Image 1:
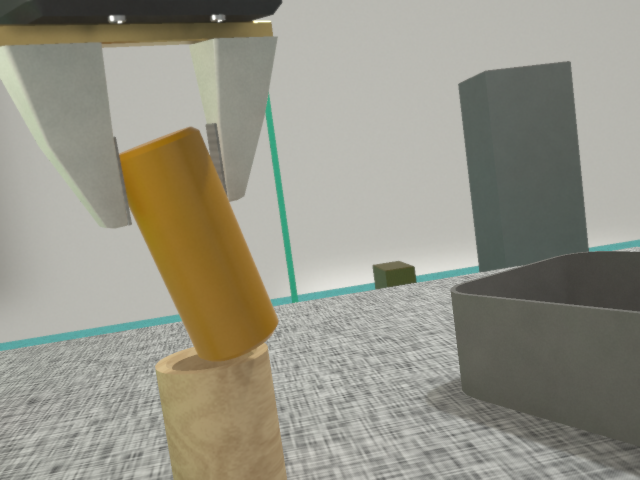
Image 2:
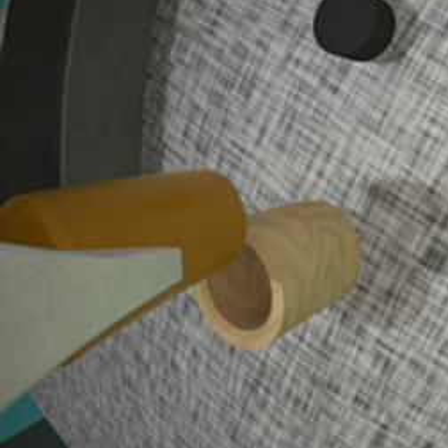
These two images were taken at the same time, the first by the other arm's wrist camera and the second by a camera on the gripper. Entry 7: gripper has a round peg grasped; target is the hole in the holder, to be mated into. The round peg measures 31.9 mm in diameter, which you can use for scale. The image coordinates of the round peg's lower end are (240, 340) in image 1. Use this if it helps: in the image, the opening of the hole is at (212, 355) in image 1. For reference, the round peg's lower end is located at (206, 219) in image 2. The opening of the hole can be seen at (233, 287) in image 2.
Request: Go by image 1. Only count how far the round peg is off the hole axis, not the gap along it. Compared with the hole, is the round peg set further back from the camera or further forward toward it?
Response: Further forward

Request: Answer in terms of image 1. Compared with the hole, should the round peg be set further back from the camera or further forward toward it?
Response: Further back

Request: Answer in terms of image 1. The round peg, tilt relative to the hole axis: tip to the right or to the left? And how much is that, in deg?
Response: Right, 14 deg

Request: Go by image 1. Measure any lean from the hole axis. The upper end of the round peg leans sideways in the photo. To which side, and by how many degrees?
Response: Left, 14°

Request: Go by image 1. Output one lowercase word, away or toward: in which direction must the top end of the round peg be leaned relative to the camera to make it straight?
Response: away

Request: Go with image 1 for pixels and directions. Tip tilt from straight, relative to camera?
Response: 8° away from the camera.
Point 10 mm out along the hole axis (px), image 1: (208, 331)
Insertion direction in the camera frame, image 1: [0.13, 0.99, 0.09]
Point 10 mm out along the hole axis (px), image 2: (214, 295)
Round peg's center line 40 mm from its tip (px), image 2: (133, 245)
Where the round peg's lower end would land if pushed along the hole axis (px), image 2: (225, 215)
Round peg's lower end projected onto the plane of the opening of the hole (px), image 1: (243, 364)

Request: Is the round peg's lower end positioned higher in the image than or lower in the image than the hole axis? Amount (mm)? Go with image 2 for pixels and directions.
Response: Higher, 23.3 mm

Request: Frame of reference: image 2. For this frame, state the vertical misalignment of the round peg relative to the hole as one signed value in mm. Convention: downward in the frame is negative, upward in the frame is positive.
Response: +23.3 mm

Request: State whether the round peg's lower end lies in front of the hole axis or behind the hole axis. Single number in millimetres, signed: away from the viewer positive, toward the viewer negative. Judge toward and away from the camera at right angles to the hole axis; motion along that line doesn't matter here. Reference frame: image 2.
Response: -6.6
